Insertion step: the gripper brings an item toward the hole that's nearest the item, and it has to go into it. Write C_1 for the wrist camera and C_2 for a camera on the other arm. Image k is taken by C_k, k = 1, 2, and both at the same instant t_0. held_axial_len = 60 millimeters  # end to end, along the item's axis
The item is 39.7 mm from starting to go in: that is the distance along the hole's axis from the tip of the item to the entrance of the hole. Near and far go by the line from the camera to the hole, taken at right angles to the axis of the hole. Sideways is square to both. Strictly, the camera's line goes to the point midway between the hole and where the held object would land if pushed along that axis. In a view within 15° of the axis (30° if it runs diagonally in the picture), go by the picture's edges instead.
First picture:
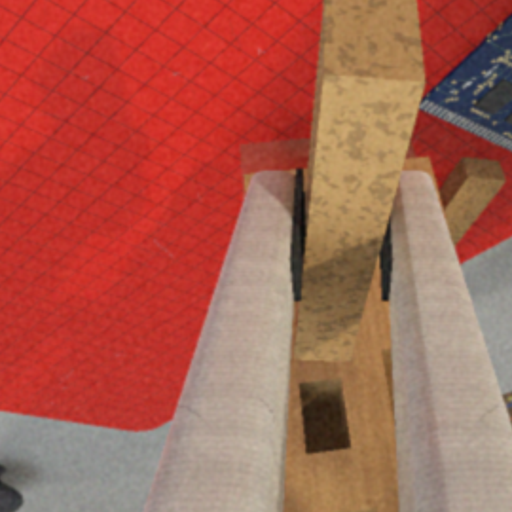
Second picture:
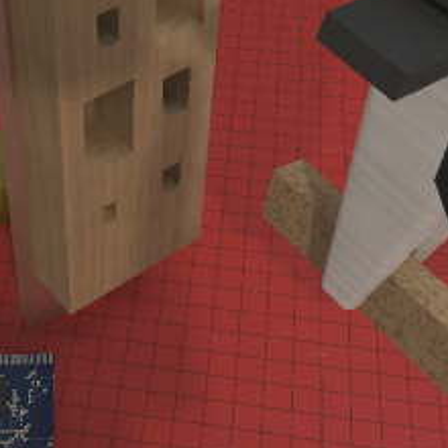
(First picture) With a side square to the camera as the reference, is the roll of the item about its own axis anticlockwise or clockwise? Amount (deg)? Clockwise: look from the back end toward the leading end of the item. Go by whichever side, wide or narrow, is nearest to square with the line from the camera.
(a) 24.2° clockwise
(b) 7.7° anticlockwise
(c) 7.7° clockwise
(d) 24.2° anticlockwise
b
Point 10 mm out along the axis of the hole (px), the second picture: [201, 114]
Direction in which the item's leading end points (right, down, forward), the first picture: [-0.10, 0.61, 0.79]
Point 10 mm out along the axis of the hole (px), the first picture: [324, 397]
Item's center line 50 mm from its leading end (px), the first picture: [359, 101]
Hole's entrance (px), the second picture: [175, 94]
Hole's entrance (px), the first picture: [324, 414]
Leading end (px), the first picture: [322, 318]
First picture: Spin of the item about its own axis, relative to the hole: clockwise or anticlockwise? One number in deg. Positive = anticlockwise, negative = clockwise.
-7.9
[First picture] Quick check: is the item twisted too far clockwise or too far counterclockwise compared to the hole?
clockwise
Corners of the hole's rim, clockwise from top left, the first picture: [298, 383], [341, 377], [351, 448], [305, 454]
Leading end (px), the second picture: [281, 186]
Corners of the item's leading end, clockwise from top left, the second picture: [274, 169], [302, 158], [288, 203], [261, 214]
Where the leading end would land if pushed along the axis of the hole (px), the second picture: [175, 101]
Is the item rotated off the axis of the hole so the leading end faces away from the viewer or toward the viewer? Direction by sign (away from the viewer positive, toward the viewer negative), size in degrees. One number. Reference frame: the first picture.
-0.3
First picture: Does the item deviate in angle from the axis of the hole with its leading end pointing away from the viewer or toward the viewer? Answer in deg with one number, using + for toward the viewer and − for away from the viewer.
+0.3
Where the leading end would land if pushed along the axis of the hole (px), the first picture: [323, 403]
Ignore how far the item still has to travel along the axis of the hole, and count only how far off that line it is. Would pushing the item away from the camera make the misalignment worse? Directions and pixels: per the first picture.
Yes
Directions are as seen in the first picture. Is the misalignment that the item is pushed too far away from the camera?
Yes
